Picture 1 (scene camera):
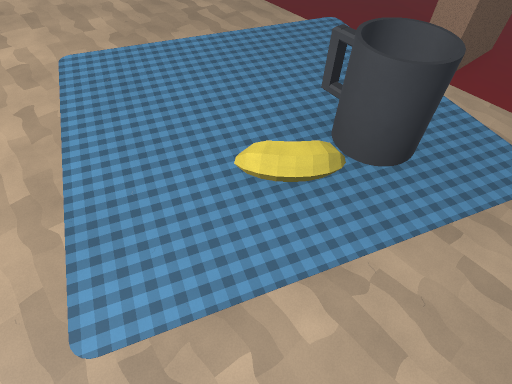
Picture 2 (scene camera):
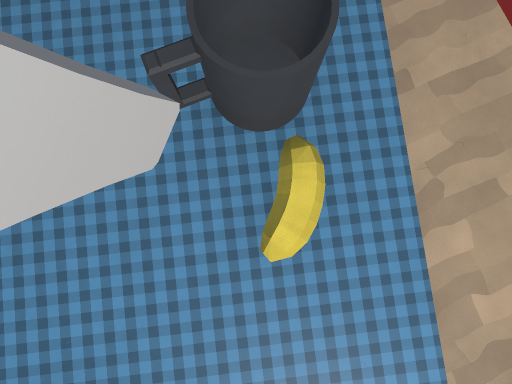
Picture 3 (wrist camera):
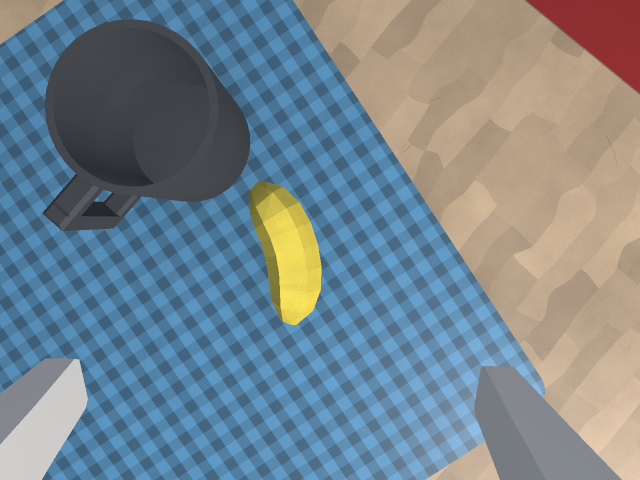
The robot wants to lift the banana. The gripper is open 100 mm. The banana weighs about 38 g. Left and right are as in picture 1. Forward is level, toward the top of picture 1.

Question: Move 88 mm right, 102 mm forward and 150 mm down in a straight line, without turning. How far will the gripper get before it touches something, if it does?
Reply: About 164 mm
